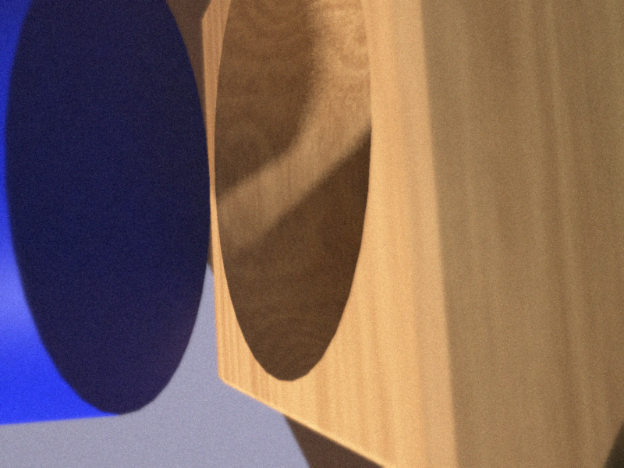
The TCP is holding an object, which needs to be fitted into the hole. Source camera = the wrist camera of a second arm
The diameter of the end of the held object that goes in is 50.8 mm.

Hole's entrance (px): (265,149)
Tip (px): (144,185)
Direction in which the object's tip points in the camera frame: [0.99, -0.01, -0.13]
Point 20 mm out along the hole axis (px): (102,144)
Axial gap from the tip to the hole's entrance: 16 mm
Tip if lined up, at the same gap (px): (140,146)
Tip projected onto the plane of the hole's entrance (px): (273,186)
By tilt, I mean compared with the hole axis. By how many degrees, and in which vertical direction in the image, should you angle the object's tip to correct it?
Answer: 3° down
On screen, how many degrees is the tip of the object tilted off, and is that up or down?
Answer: 3°, up
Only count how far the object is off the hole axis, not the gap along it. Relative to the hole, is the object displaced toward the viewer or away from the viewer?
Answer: Toward the viewer
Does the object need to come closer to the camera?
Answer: No.
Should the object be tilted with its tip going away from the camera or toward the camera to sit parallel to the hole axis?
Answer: Away
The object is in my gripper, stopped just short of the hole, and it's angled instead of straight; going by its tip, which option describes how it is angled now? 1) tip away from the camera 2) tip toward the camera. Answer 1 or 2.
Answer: 2
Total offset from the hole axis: 6 mm
